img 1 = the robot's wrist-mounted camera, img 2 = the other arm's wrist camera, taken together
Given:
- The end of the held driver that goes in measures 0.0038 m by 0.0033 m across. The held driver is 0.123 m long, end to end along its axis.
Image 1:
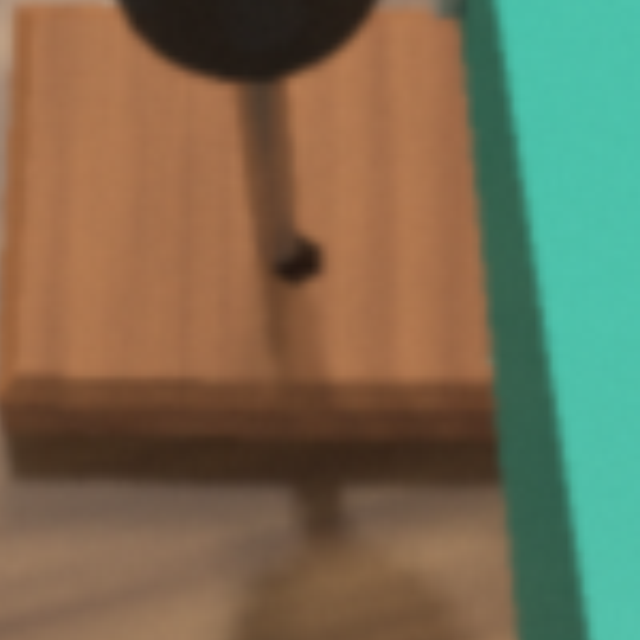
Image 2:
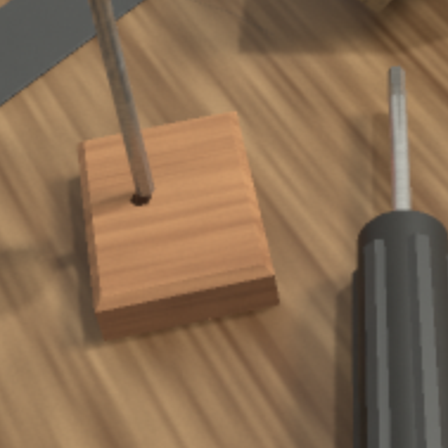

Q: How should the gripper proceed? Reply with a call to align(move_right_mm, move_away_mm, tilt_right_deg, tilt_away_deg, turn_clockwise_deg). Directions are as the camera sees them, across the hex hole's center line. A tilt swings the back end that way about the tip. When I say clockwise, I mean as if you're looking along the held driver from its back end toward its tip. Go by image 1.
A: align(1.6, -1.1, 3, -1, 1)
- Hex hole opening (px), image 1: [296, 259]
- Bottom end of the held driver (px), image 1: [276, 244]
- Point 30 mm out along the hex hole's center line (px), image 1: [306, 119]
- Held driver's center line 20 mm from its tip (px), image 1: [267, 148]
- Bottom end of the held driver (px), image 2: [145, 191]
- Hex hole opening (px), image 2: [140, 198]
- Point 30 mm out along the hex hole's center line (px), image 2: [107, 78]
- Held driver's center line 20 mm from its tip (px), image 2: [125, 109]
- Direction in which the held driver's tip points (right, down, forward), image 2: [0.09, 0.68, 0.73]
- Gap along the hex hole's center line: 0.2 mm
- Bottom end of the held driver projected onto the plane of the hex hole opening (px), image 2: [146, 192]
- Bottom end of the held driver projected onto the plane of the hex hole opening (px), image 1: [276, 245]
